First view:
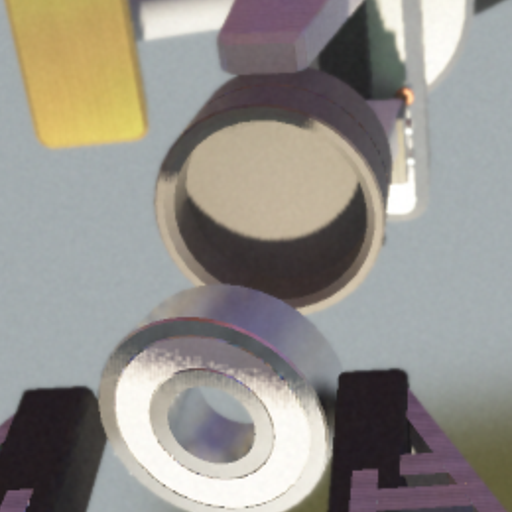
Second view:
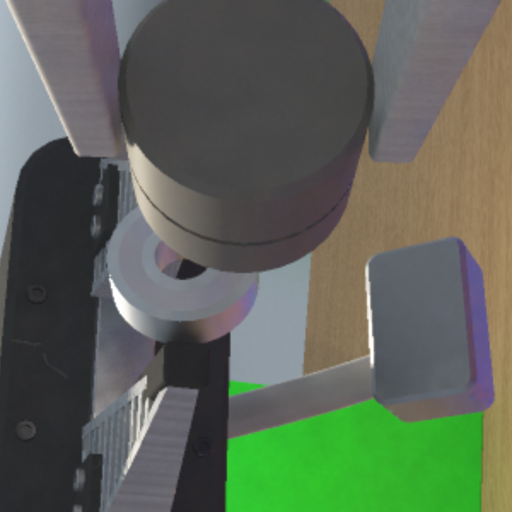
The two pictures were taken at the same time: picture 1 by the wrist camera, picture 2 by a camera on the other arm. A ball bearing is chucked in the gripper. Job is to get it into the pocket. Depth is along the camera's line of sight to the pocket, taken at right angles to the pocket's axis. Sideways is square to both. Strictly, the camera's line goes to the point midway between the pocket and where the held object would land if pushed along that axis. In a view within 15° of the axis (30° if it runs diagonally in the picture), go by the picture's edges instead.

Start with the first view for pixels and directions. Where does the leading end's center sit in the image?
(239, 386)
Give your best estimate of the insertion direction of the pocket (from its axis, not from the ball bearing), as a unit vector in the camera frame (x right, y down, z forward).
[-0.04, -0.48, 0.88]
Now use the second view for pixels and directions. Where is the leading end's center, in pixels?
(183, 255)
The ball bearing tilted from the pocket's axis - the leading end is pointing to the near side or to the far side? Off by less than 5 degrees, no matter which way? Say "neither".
Far side
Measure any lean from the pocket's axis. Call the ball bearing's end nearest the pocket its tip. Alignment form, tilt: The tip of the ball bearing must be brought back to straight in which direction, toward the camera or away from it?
The tip must be brought back 10.4° toward the camera.
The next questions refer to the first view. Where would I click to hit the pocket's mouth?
(270, 217)
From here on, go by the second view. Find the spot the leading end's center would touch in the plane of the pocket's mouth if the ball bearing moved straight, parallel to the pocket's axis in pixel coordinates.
(176, 172)
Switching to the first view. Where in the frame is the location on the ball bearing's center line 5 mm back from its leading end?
(224, 408)
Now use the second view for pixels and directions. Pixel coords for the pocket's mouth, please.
(242, 172)
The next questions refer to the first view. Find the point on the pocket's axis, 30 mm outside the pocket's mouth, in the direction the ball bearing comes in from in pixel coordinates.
(230, 313)
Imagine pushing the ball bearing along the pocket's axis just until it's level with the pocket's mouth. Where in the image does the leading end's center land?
(277, 279)
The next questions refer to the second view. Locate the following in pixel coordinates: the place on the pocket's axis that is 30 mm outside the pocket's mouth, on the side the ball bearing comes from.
(238, 254)
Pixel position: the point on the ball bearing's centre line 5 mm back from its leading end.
(184, 270)
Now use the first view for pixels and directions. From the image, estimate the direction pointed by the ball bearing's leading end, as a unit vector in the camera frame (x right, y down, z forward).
[0.14, -0.46, 0.88]
